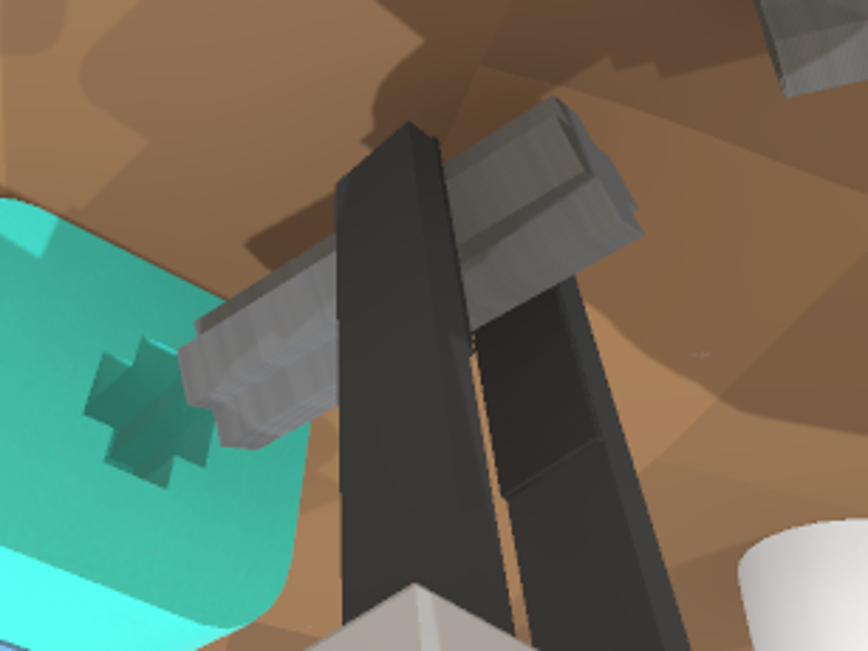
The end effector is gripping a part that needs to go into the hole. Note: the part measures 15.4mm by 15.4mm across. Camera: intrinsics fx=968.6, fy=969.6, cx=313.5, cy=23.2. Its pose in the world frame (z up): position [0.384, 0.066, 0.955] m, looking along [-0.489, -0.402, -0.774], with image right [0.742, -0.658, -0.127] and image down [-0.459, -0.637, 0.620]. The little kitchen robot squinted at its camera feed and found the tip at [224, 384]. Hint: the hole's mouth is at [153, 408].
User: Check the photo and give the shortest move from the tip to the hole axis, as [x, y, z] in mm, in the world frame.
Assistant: [-0.9, 3.6, -0.1]

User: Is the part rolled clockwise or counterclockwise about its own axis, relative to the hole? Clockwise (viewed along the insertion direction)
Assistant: Counterclockwise

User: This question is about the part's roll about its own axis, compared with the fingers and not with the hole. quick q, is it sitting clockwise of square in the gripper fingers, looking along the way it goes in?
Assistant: no

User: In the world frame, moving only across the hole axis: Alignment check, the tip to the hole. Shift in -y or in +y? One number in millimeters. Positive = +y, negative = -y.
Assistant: 3.6

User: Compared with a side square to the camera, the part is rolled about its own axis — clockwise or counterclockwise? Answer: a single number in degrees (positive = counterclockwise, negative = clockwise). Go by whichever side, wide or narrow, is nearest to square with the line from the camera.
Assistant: -24

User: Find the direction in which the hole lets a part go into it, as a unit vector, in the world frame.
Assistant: [-0.97, -0.25, 0.00]

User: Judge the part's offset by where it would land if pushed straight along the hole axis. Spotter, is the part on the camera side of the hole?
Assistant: No

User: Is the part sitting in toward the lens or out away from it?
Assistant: out

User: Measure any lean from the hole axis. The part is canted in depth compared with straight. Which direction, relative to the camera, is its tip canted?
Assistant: Toward the camera

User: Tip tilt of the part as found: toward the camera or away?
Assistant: As found, the tip is tilted 18° toward the camera.
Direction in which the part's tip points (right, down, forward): [-0.76, 0.56, 0.33]
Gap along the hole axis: 11.9 mm
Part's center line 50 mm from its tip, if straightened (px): [494, 173]
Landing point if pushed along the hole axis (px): [178, 420]
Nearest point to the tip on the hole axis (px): [198, 371]
